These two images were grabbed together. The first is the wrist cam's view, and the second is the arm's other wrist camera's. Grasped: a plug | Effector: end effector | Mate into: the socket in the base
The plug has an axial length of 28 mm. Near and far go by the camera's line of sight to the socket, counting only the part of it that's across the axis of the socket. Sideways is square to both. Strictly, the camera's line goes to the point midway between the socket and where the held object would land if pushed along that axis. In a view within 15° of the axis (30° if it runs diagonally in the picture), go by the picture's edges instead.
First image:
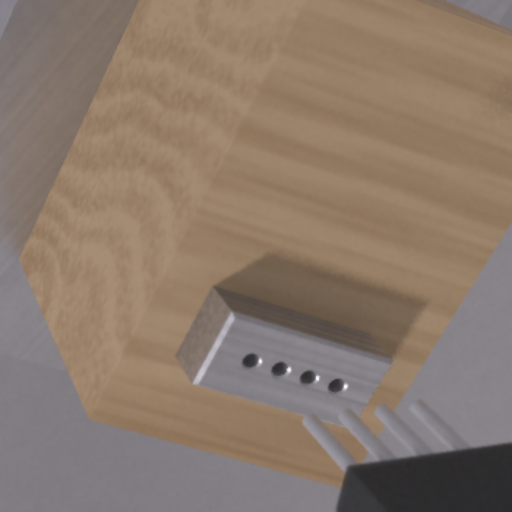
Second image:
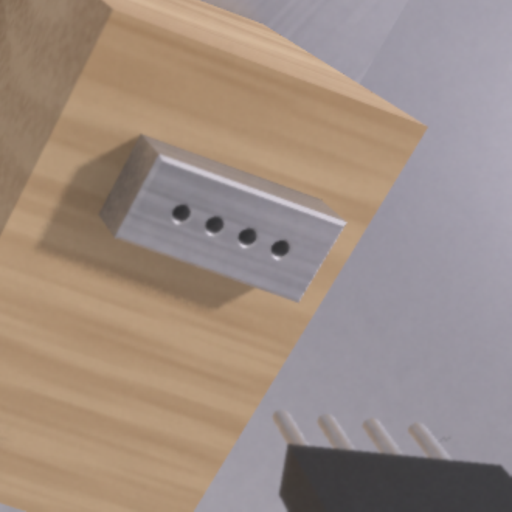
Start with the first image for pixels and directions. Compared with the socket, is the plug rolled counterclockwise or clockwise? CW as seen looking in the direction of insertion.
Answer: counterclockwise
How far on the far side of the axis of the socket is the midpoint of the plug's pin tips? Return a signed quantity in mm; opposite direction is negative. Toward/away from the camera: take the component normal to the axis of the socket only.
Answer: -9
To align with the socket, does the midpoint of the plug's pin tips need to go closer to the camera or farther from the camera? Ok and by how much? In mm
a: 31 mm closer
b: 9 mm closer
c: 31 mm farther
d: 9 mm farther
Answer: d
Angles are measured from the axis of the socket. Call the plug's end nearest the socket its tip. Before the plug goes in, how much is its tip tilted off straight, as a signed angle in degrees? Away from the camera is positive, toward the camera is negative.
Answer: -7°
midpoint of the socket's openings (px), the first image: (295,374)
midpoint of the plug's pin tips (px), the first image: (363,412)
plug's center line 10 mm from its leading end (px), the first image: (444,497)
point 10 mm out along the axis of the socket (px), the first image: (342,436)
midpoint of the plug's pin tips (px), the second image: (348,423)
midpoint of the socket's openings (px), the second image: (231,232)
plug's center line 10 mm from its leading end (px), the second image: (400,499)
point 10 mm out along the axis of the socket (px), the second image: (279,283)
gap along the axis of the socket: 18 mm
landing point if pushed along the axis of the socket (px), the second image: (255,312)
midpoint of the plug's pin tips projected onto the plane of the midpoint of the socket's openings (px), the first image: (273,304)
